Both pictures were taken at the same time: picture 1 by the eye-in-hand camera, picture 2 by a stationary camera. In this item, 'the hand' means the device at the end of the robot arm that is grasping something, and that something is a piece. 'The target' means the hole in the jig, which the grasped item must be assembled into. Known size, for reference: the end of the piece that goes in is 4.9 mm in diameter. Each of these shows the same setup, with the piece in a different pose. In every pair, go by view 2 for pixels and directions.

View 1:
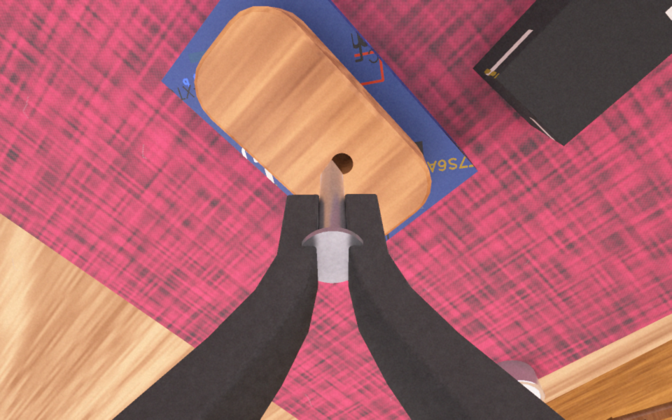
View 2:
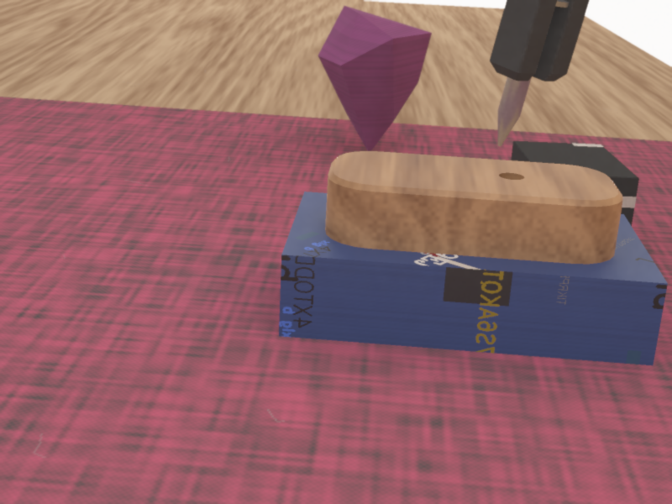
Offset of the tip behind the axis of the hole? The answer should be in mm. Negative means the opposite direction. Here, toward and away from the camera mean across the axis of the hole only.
0.1
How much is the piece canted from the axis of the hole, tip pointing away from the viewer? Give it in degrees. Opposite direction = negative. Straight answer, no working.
1
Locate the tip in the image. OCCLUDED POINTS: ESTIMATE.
(499, 145)
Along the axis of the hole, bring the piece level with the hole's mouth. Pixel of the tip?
(496, 174)
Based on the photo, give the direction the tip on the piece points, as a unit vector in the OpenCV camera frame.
[-0.21, 0.90, 0.38]

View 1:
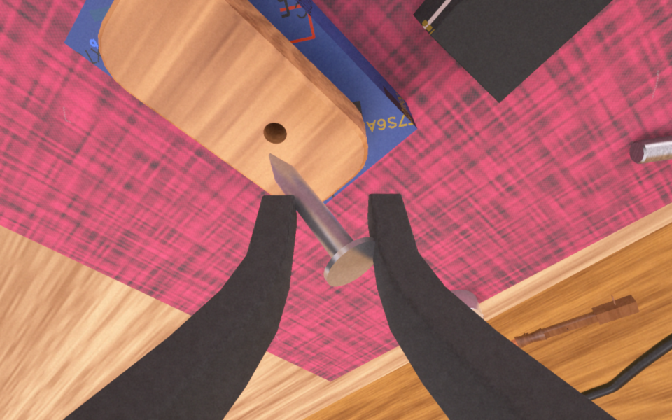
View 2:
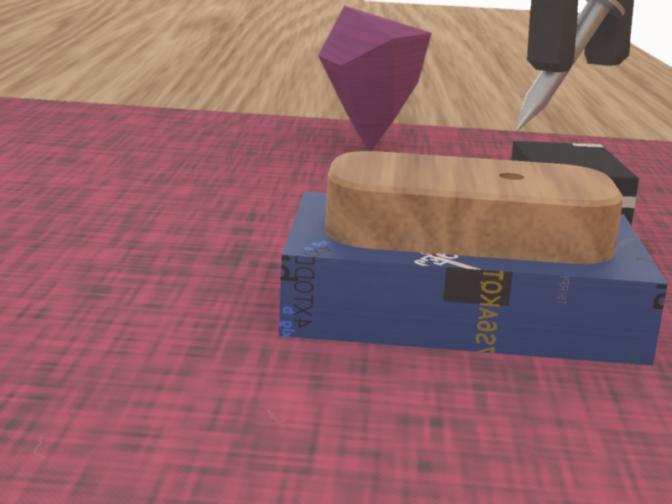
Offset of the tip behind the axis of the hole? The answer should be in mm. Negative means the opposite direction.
0.1
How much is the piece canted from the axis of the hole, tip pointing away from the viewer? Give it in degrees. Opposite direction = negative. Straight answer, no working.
-20
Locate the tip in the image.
(516, 130)
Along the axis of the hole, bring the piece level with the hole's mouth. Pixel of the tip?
(511, 176)
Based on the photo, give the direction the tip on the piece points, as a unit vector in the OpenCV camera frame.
[-0.54, 0.84, 0.08]

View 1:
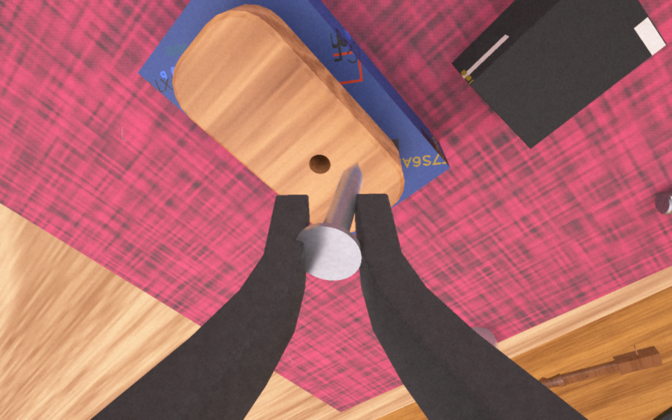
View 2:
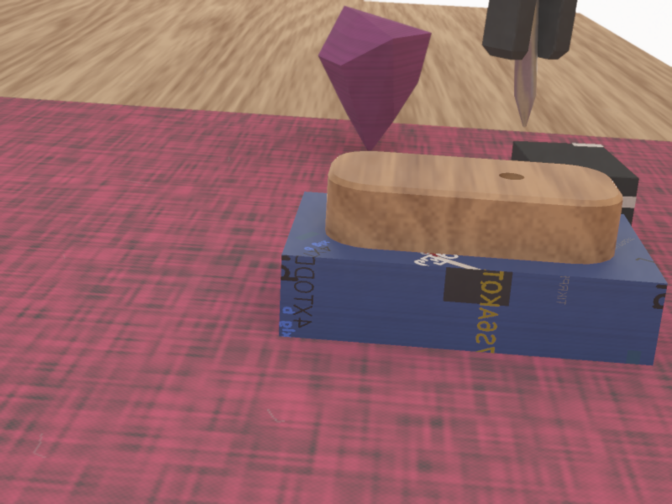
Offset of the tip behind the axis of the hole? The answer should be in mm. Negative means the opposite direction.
10.5
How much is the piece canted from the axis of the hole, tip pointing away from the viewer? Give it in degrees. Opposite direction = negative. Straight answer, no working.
6
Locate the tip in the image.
(524, 126)
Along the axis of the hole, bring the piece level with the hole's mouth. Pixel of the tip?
(519, 164)
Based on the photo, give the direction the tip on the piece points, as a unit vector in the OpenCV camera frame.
[0.06, 0.90, 0.42]

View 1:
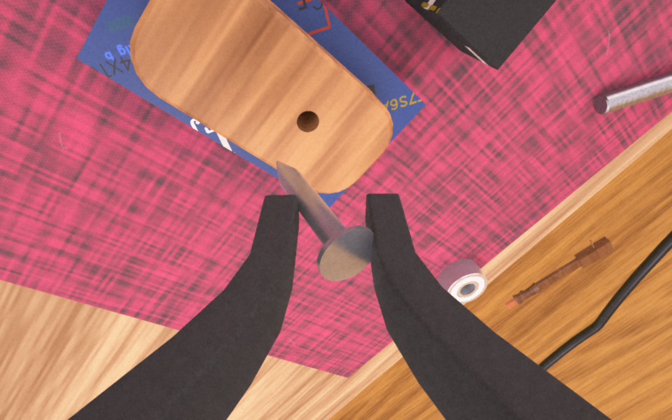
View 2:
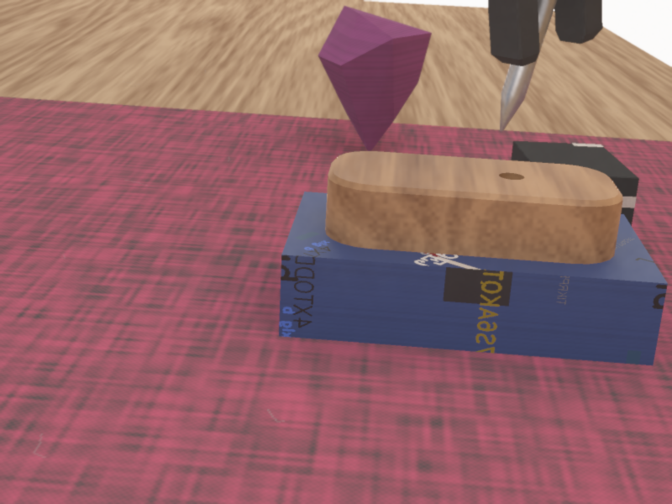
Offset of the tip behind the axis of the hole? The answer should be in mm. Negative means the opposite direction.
-9.1
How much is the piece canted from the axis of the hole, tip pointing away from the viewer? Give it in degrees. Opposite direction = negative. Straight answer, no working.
-10
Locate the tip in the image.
(501, 131)
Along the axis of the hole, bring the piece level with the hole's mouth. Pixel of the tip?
(495, 186)
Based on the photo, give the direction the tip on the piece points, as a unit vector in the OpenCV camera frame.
[-0.28, 0.94, 0.21]

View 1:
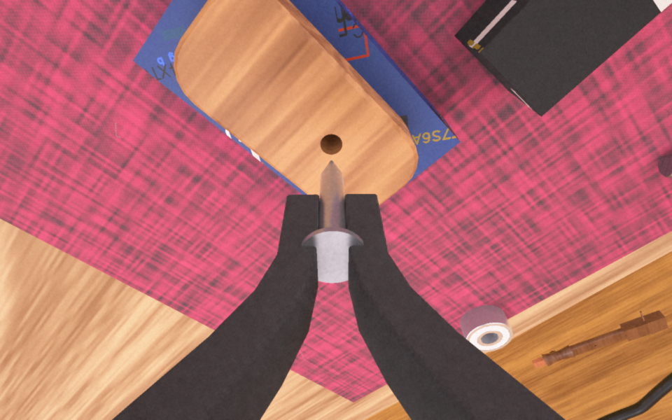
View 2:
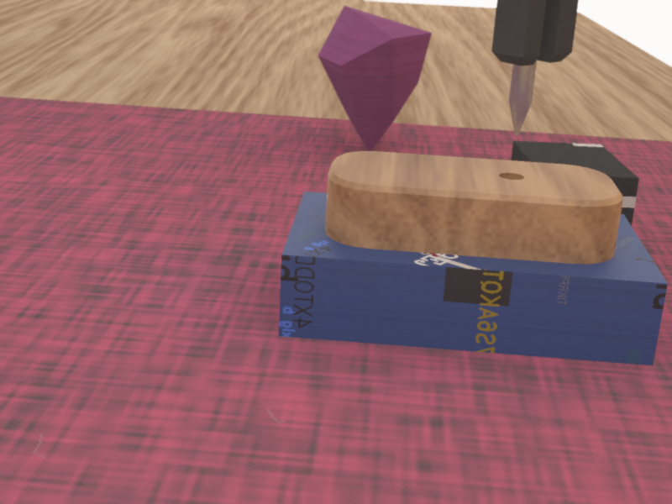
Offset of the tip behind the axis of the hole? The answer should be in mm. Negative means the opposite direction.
0.0
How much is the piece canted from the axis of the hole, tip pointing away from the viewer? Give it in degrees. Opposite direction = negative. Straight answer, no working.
0
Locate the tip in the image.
(516, 134)
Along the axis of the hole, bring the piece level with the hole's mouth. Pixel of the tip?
(511, 176)
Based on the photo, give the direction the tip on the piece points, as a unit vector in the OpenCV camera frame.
[-0.05, 0.94, 0.35]

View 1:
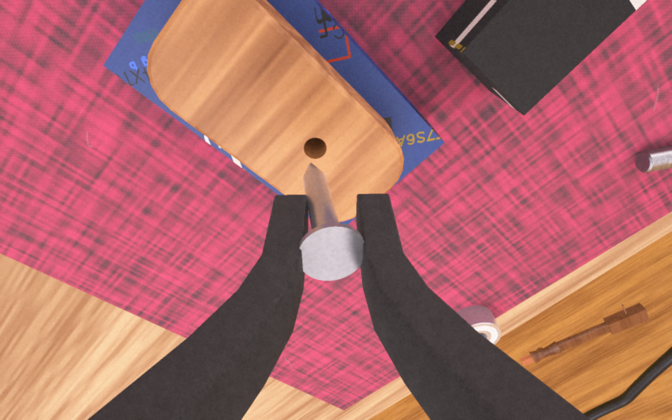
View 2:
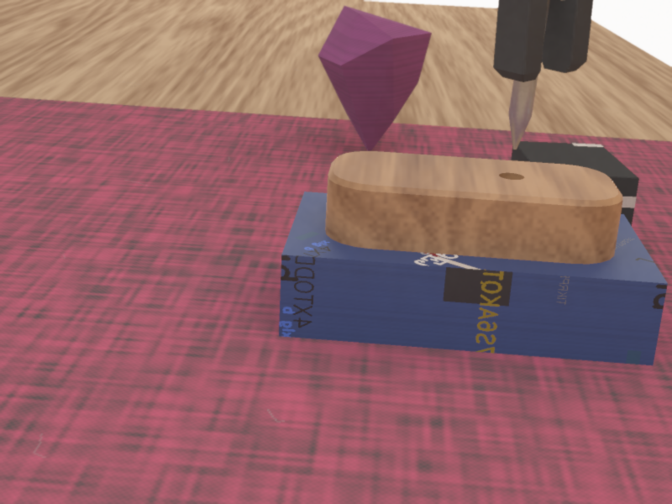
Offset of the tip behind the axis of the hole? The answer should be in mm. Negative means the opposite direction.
-1.5
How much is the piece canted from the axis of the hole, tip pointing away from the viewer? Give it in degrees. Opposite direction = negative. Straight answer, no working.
-5
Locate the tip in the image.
(514, 149)
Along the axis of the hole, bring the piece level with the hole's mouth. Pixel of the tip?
(511, 178)
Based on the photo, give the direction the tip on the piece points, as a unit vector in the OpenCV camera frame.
[-0.10, 0.96, 0.28]
